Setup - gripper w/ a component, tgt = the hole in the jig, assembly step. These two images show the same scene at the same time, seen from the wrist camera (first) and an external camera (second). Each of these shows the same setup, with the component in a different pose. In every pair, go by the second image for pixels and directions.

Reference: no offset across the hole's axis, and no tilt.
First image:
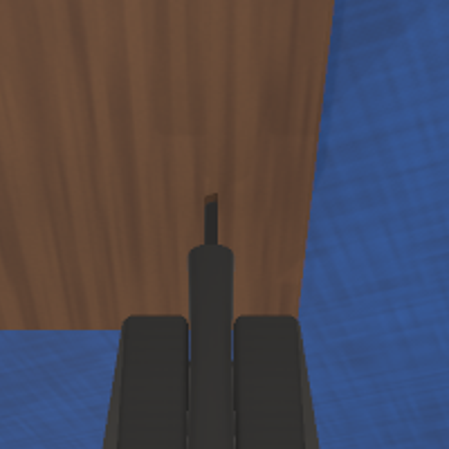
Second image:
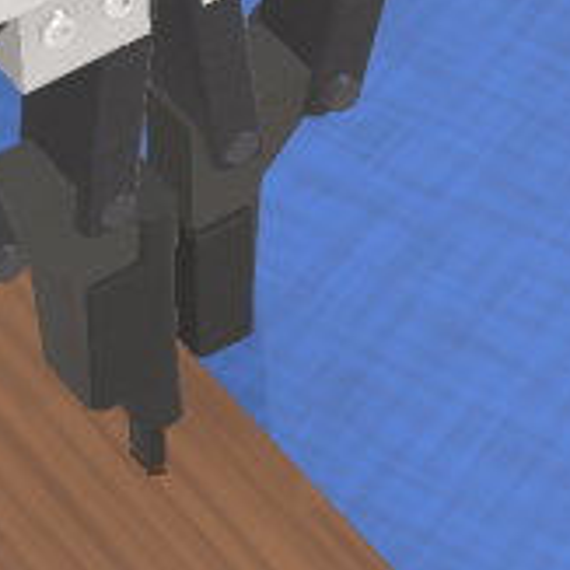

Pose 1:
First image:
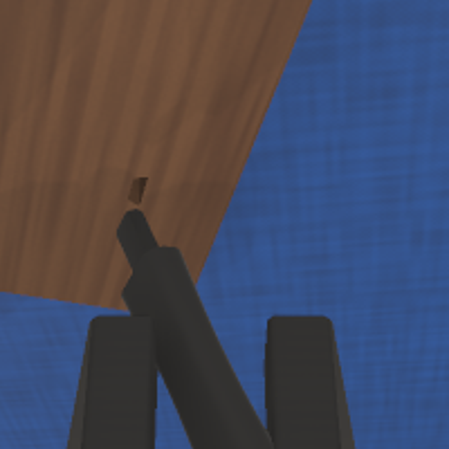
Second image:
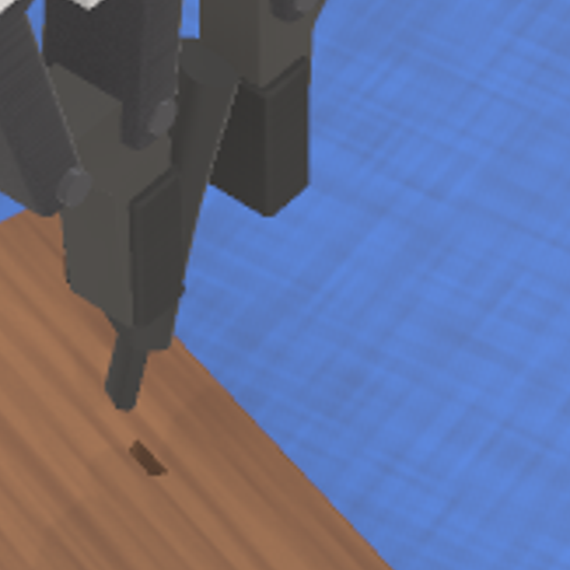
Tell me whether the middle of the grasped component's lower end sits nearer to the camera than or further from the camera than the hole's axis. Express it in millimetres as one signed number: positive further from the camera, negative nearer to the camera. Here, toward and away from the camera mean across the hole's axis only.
+2
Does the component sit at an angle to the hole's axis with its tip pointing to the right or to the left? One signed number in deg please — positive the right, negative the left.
-14

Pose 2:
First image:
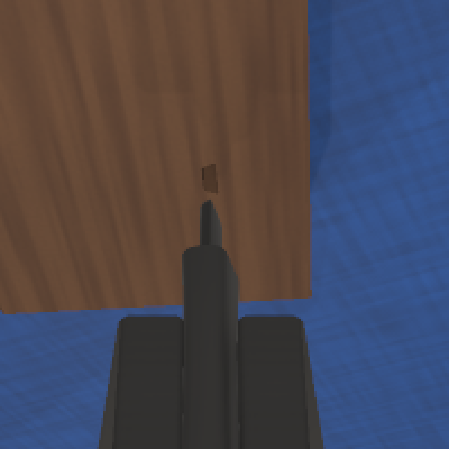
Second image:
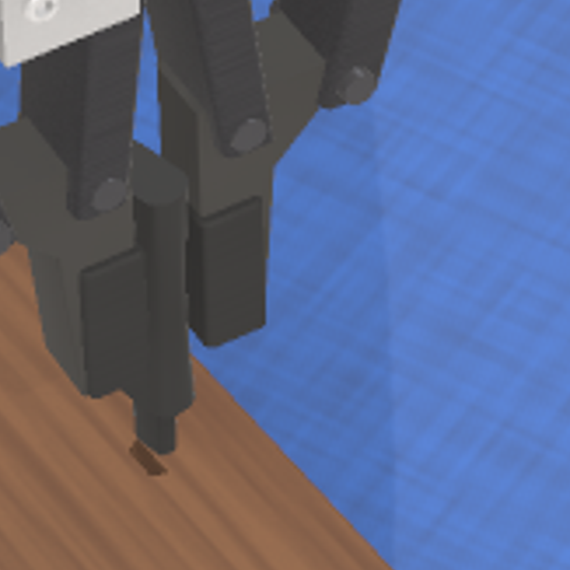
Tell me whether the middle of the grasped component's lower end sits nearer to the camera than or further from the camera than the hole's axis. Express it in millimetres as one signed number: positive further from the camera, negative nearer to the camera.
-2
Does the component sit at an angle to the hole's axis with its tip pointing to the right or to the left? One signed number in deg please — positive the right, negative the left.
0

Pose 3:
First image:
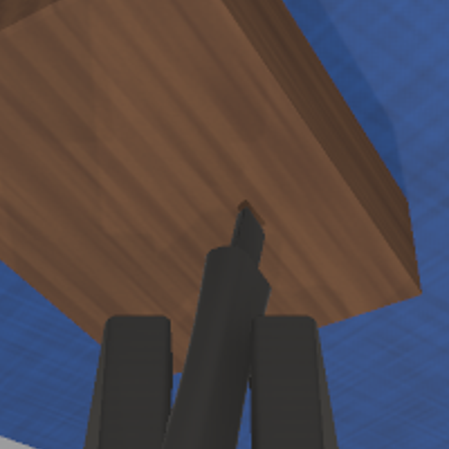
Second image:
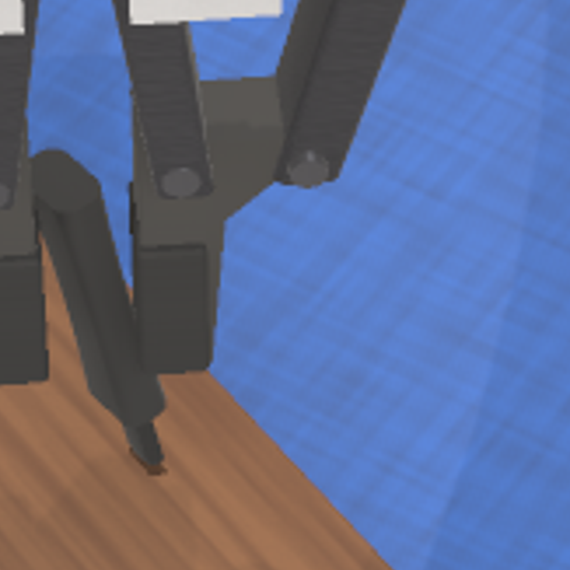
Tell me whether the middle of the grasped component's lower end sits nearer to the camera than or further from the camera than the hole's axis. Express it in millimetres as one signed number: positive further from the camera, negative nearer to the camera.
0
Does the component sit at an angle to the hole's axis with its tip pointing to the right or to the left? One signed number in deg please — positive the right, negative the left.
+11

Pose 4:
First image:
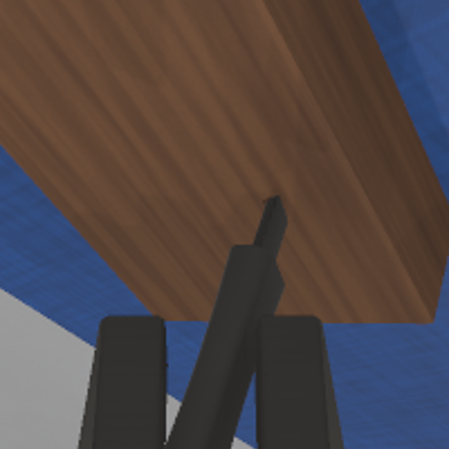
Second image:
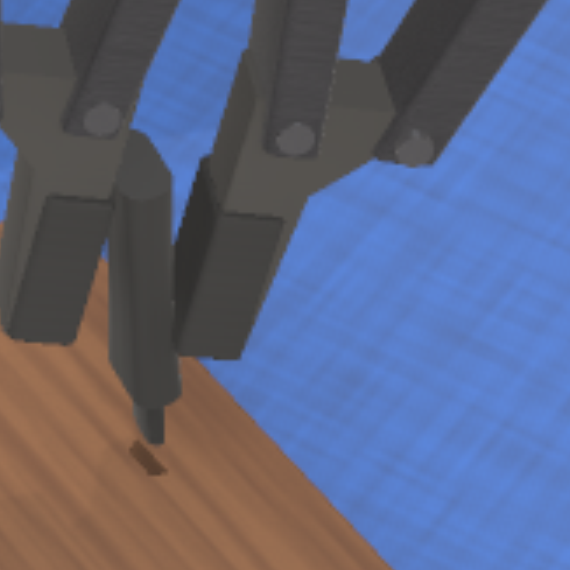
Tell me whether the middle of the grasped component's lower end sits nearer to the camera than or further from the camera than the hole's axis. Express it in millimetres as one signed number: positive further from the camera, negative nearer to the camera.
+3
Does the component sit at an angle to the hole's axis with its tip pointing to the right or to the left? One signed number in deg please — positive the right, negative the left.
0
